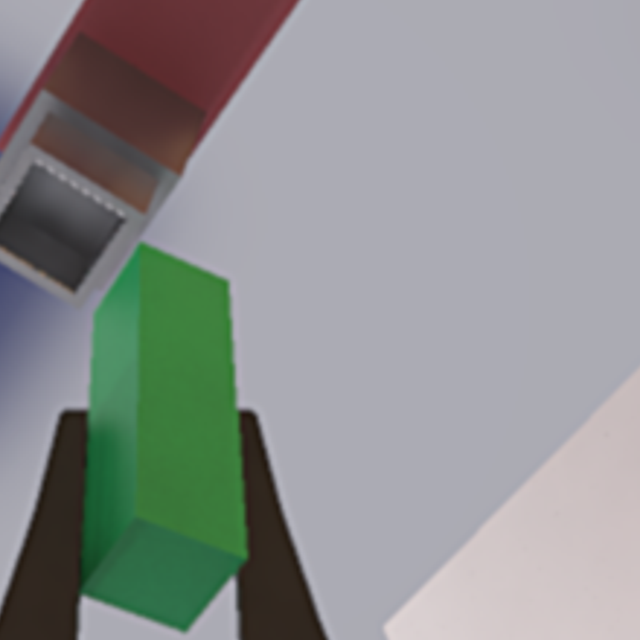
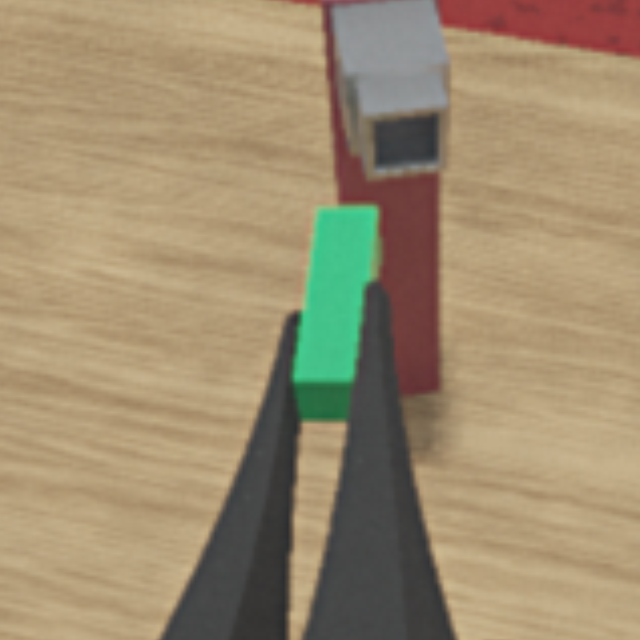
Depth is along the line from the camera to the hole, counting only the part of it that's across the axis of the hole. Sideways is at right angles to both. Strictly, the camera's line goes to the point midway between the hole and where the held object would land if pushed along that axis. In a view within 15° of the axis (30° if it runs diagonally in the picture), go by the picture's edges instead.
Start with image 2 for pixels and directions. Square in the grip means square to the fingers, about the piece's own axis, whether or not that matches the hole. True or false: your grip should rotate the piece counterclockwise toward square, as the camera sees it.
True
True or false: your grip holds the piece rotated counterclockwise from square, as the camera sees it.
False
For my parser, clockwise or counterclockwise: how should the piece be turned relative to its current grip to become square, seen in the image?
counterclockwise
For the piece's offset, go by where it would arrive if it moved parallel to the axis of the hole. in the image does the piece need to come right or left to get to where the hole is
right
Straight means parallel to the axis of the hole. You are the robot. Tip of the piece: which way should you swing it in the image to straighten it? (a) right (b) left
b
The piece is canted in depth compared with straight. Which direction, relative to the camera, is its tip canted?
Away from the camera
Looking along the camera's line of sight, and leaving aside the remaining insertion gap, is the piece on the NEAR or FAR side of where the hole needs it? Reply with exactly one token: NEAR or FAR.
FAR
